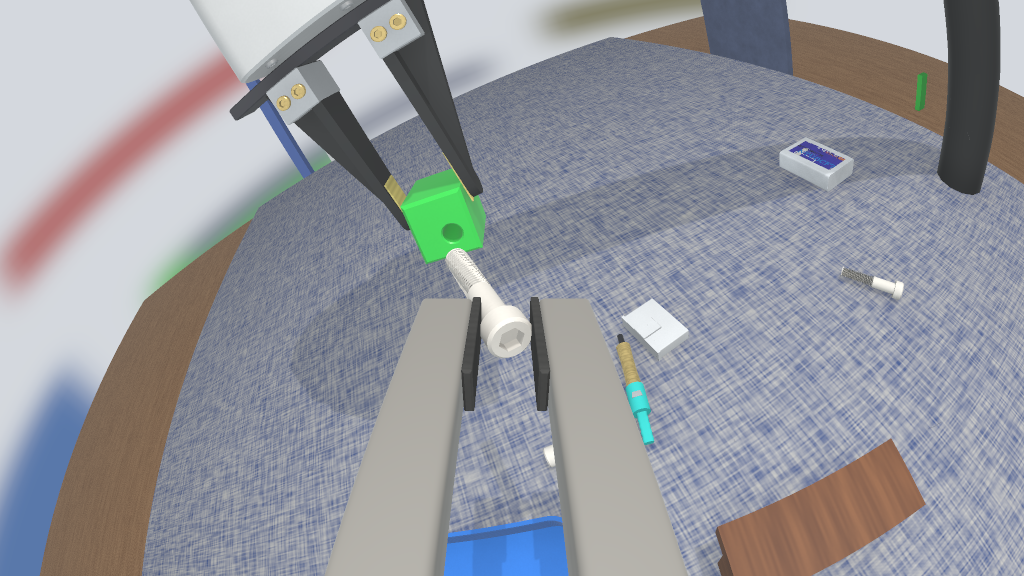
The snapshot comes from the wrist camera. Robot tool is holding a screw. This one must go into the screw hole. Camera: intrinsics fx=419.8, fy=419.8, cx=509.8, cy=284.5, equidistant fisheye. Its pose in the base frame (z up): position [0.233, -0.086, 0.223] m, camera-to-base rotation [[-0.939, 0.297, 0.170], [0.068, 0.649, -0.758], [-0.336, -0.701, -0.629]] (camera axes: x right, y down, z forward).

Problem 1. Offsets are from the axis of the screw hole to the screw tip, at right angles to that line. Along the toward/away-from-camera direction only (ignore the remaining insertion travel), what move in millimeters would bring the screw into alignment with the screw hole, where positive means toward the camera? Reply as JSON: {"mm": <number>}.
{"mm": -4.9}

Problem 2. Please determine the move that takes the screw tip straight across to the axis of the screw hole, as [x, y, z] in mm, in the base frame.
[5.7, 0.3, -2.0]

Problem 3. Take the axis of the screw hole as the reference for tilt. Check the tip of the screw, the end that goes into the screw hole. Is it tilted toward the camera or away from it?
Away from it

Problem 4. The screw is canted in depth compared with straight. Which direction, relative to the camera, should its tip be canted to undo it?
Toward the camera

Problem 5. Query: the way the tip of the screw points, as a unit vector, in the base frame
[0.36, -0.93, -0.05]

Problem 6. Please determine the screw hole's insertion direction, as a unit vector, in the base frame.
[0.00, -0.99, -0.16]

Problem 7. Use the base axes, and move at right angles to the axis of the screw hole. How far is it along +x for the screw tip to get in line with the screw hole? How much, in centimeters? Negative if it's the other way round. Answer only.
0.57

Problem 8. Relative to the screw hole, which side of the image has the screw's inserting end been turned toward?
Left

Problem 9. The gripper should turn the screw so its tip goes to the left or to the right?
So the tip goes to the right.

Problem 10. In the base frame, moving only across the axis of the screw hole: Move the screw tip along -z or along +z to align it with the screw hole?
-z

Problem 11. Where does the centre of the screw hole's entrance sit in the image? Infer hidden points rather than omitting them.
(452, 233)

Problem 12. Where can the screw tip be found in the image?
(456, 258)

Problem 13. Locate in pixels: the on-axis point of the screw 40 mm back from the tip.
(498, 320)

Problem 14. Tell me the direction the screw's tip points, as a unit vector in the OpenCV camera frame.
[-0.38, -0.46, 0.80]

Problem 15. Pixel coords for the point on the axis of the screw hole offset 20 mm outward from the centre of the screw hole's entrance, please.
(446, 256)

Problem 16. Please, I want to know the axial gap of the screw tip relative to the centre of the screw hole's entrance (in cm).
2.85 cm

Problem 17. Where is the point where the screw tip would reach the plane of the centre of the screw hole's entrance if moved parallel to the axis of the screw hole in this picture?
(463, 224)
